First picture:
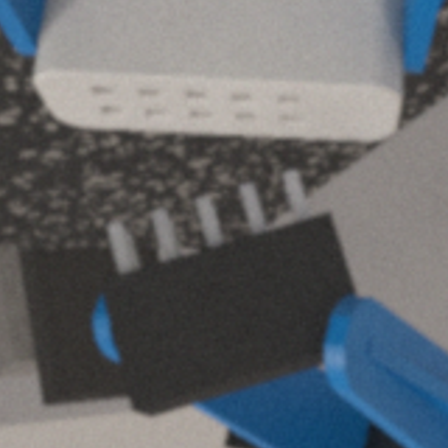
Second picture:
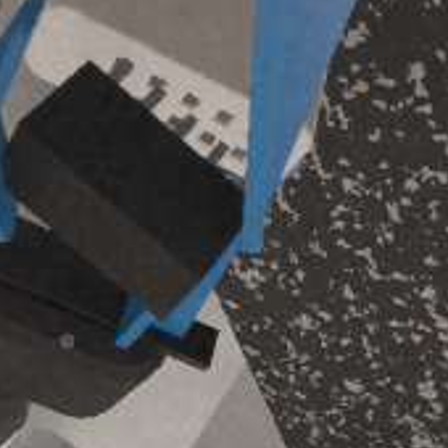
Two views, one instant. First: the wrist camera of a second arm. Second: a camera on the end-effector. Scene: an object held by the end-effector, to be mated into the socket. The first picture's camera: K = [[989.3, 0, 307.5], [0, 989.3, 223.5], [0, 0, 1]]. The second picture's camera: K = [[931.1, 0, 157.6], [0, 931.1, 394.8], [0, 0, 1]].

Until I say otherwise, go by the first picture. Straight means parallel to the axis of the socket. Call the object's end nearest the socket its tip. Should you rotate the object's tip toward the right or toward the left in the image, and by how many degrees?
Toward the right, 20°
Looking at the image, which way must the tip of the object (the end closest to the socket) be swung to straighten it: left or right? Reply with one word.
right
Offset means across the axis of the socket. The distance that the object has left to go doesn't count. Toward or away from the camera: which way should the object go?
Toward the camera
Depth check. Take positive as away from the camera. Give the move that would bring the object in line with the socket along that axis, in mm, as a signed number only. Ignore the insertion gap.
-10.3
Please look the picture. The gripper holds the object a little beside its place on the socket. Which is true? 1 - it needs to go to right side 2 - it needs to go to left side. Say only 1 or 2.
2
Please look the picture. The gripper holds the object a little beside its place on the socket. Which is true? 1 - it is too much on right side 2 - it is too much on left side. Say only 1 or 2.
1
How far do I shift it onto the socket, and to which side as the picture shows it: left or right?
2.7 mm to the left
